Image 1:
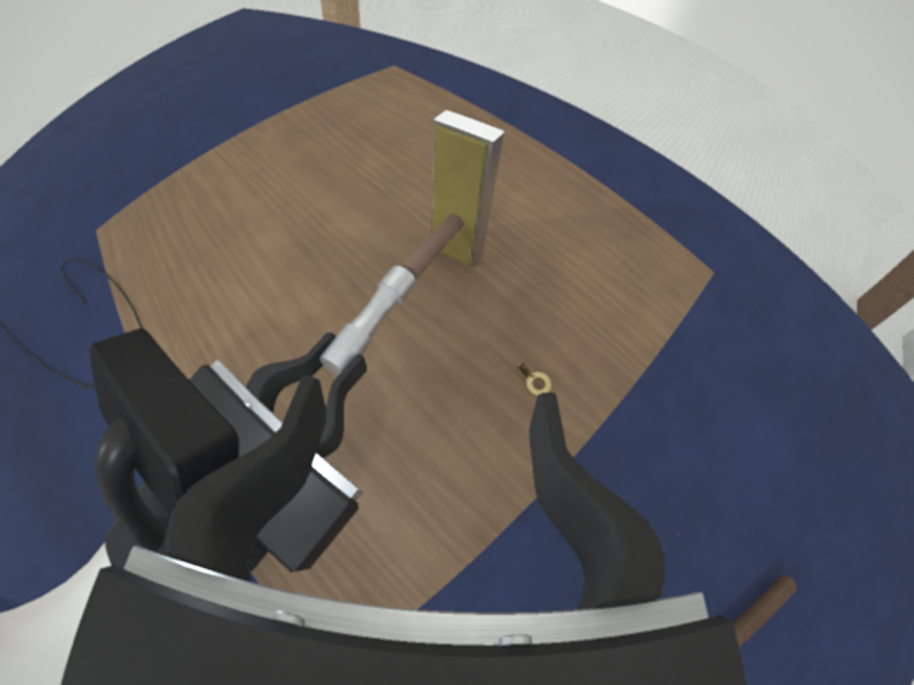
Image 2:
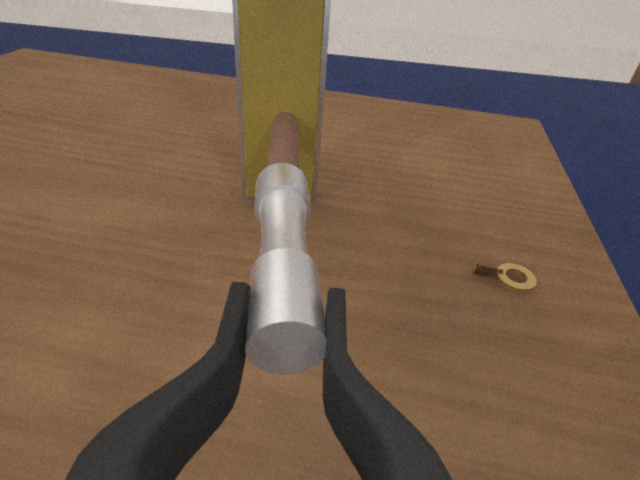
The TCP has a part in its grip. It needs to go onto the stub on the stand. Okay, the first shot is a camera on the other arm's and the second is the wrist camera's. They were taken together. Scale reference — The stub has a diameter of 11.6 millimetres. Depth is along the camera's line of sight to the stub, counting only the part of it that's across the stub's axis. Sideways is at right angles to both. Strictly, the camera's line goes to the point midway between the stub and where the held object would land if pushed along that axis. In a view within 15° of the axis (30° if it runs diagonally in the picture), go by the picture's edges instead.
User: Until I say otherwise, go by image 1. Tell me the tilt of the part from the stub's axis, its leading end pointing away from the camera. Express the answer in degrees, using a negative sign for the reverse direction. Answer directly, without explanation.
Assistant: 2
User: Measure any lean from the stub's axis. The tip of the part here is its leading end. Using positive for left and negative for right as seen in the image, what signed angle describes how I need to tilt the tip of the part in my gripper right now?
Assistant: -2°
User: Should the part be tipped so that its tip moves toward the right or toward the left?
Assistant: Its tip should move toward the right.
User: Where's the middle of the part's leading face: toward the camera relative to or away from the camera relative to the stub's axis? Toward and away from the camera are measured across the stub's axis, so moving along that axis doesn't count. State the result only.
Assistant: Toward
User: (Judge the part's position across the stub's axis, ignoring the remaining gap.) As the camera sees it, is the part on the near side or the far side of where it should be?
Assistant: the near side
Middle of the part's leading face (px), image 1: (403, 276)
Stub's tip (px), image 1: (410, 272)
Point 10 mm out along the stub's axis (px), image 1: (400, 283)
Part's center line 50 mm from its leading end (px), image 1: (352, 341)
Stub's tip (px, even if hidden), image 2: (282, 183)
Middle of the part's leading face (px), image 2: (281, 186)
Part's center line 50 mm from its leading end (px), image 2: (285, 290)
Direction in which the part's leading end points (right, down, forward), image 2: [-0.09, -0.60, 0.80]
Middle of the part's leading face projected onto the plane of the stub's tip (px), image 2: (282, 176)
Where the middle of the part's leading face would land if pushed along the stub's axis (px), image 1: (410, 269)
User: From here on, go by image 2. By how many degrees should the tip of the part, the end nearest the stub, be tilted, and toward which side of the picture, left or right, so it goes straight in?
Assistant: 3° to the right
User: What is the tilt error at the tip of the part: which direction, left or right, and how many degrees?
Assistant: Left, 3°
